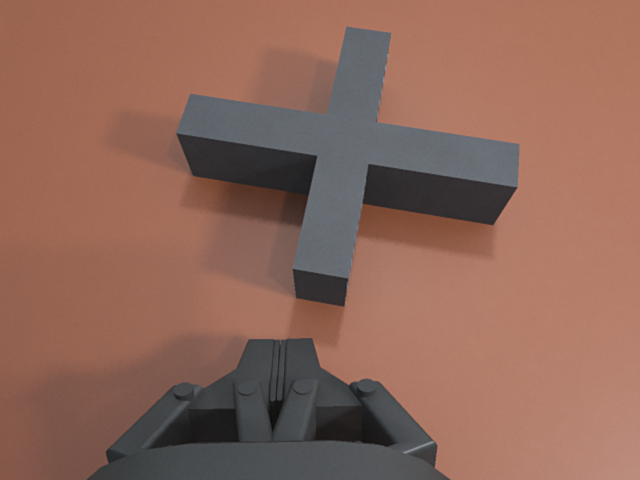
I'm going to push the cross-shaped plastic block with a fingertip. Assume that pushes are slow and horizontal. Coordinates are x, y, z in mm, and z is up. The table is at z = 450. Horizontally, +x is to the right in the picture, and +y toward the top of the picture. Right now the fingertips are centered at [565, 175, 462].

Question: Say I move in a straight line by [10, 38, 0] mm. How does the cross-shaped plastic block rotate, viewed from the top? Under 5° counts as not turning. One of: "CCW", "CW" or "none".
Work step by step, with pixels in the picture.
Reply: The push goes from [281, 362] to [317, 239].
In the picture, it goes mostly up.
The center of mass is at [345, 161].
The push's line passes through the center of mass.
Pushing up, through the center of mass, slides it with almost no turn.
Answer: none
